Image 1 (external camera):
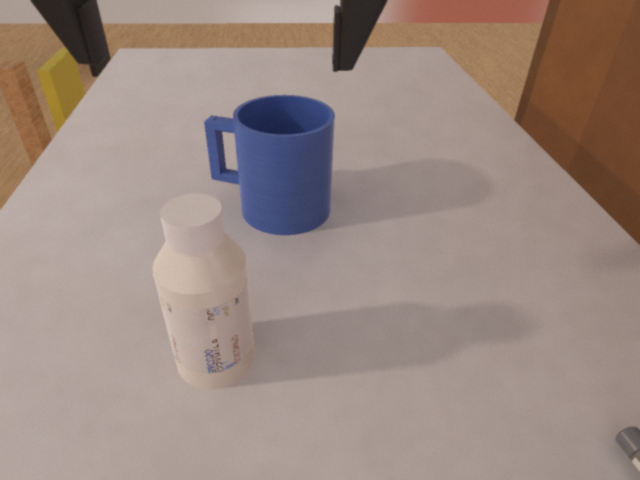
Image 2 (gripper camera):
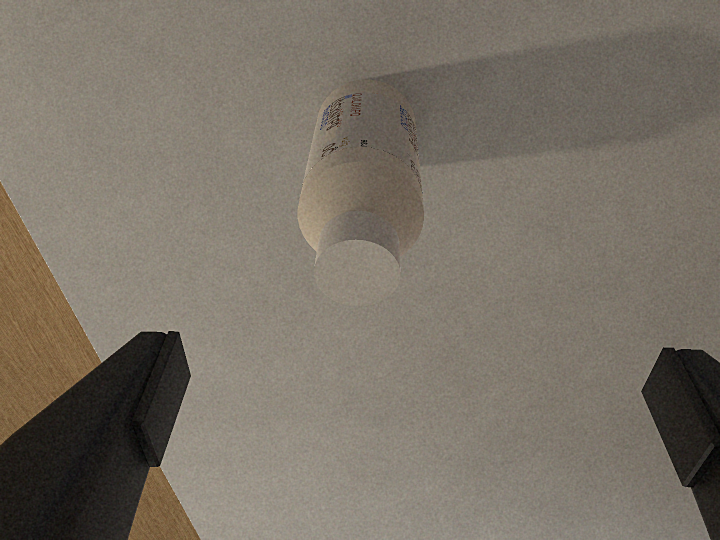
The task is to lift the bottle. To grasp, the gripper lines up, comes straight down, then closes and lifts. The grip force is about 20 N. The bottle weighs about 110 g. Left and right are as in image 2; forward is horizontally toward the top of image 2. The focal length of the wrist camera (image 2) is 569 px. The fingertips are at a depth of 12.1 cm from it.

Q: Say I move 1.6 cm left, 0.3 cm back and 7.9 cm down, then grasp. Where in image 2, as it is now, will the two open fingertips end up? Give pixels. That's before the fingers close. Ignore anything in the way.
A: [205, 176] and [509, 184]

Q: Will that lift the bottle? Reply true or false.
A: false

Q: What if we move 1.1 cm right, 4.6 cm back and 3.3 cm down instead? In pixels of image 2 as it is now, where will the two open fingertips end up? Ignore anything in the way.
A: [277, 374] and [598, 385]

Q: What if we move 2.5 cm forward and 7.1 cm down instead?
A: [236, 107] and [588, 116]

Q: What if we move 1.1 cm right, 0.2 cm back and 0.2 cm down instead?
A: [240, 355] and [695, 370]

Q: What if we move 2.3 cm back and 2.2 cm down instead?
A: [224, 349] and [593, 362]

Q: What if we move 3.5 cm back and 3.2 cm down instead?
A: [237, 353] and [573, 364]

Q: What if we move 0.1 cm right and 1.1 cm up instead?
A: [173, 396] and [675, 413]
